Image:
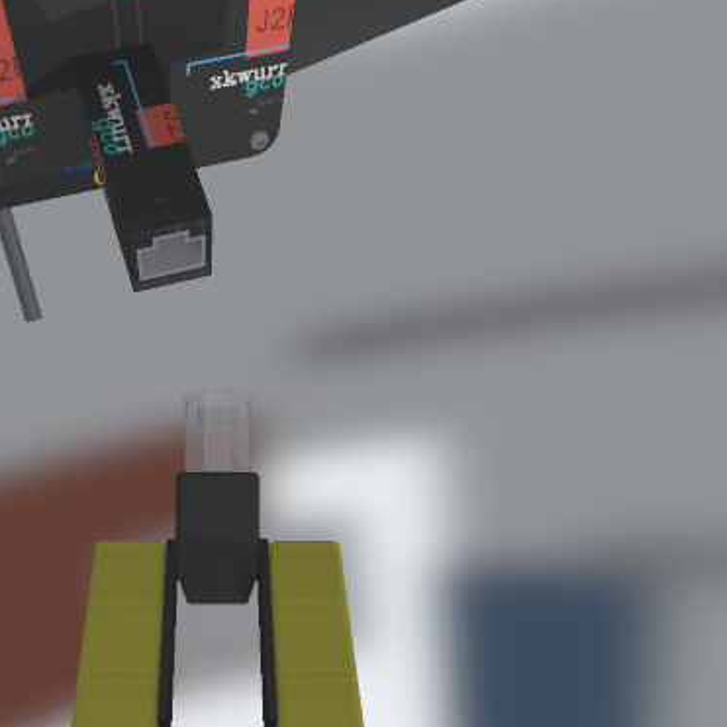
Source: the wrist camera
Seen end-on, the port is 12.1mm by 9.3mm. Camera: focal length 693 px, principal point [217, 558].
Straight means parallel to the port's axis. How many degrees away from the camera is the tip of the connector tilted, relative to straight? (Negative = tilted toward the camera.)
-9°
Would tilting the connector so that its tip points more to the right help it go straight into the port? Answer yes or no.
no
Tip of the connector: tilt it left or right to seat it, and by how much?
Left by 17°
